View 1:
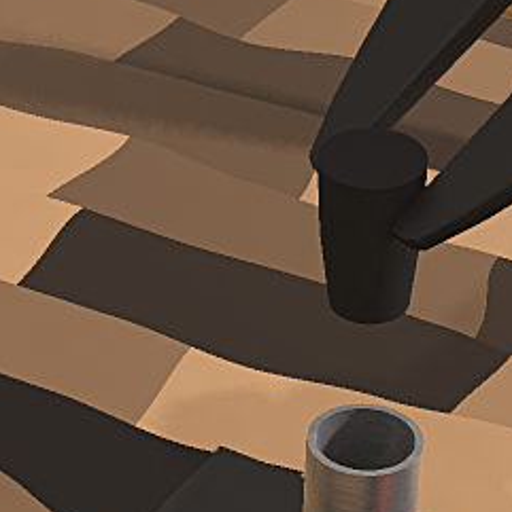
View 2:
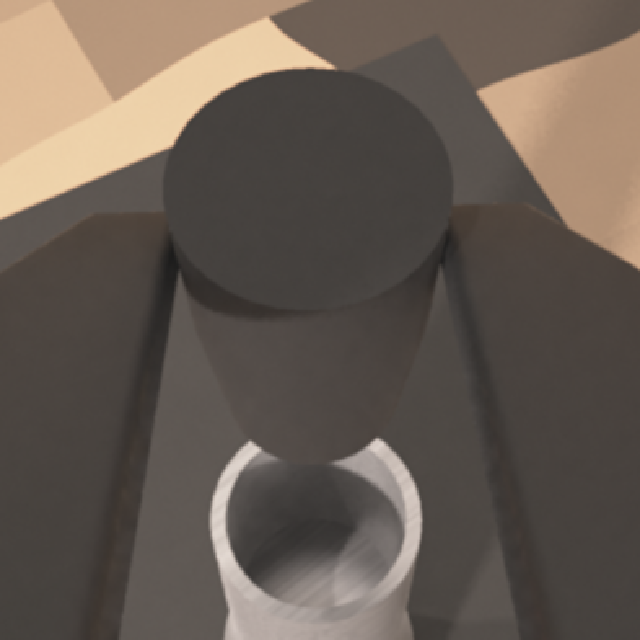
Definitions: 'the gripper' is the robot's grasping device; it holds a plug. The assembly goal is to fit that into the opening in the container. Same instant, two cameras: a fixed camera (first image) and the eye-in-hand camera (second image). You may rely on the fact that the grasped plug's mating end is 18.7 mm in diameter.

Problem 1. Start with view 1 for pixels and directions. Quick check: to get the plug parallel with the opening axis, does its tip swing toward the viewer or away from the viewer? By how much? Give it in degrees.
toward, 1.5 deg
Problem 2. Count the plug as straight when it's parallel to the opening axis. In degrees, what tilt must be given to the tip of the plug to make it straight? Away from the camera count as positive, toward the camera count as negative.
-1.5°
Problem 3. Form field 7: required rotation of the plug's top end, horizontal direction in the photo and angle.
Right, 1.9°
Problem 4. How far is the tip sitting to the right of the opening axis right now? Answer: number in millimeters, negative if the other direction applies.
-1
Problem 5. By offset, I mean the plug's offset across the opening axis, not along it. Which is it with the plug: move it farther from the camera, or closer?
Move it farther from the camera, 1 mm.
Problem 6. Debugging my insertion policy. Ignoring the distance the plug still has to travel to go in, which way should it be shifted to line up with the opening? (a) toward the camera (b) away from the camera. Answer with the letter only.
b
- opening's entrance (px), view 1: [365, 439]
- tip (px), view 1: [369, 300]
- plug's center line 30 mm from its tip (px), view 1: [372, 165]
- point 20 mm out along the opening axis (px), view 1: [370, 356]
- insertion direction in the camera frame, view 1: [-0.07, 0.78, 0.62]
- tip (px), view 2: [312, 383]
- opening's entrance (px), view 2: [315, 517]
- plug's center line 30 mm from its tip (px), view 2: [308, 195]
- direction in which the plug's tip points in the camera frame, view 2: [0.02, 0.52, 0.86]
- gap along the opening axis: 33 mm
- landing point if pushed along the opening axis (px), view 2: [315, 505]
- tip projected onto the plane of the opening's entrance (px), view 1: [359, 441]
